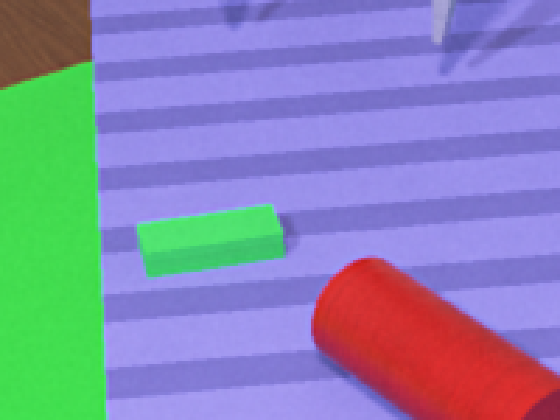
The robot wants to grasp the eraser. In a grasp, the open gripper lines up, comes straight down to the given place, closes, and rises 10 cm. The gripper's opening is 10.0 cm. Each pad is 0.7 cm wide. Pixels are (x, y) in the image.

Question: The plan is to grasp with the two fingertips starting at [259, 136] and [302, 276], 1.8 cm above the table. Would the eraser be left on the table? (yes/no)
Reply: yes
